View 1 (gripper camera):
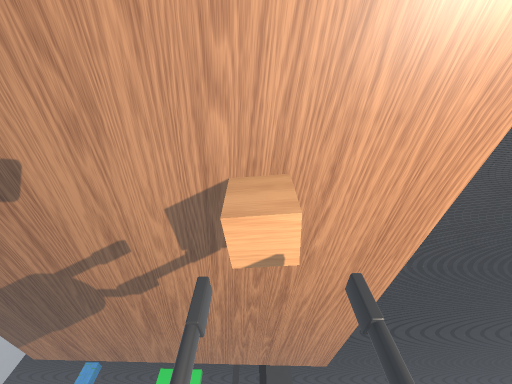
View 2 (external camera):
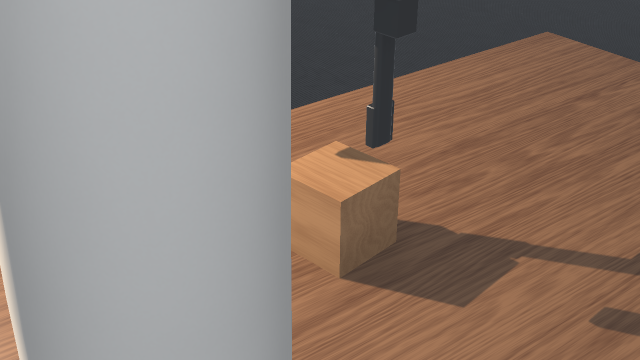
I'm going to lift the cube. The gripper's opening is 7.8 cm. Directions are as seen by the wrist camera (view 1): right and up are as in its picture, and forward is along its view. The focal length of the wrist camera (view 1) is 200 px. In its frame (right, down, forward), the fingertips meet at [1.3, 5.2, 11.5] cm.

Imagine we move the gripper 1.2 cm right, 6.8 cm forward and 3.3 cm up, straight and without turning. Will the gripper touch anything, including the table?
Yes.
